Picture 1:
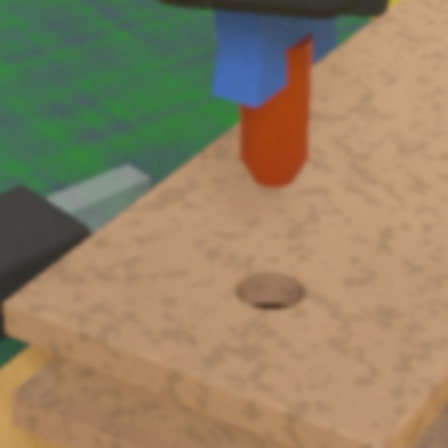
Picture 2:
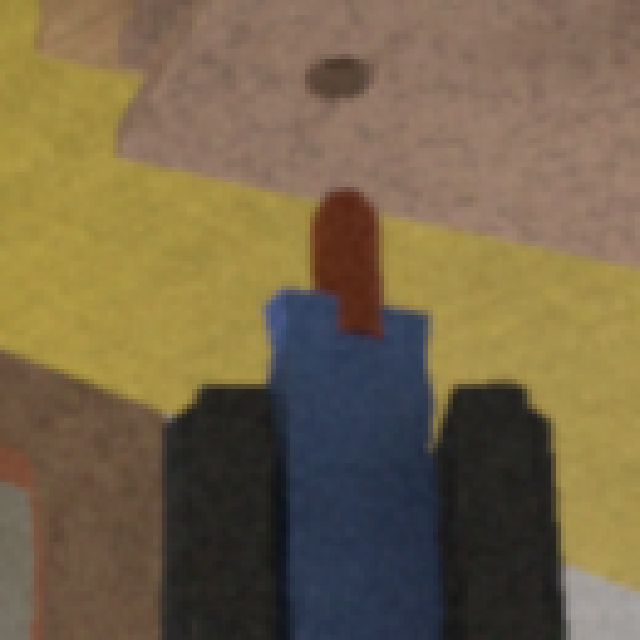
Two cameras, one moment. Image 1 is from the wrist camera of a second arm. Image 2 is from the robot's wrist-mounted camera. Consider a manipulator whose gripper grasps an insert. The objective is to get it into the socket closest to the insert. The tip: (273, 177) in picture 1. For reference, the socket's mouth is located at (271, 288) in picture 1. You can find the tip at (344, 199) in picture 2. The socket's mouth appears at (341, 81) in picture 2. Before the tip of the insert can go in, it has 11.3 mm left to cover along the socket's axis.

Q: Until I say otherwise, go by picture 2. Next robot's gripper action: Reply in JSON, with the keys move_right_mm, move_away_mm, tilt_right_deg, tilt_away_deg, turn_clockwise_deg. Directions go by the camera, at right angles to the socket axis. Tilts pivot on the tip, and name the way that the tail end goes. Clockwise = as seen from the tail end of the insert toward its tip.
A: {"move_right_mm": 0.0, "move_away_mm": 0.0, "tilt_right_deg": 0, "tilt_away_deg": 0, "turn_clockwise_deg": 0}

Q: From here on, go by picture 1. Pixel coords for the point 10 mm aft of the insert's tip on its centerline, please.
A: (276, 70)

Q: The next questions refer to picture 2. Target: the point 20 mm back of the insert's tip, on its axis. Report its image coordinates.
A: (351, 425)

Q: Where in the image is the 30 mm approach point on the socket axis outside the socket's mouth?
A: (350, 410)

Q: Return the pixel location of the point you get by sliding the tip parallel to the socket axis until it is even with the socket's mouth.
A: (341, 81)

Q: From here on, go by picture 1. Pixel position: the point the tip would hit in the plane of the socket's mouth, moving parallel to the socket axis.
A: (271, 288)
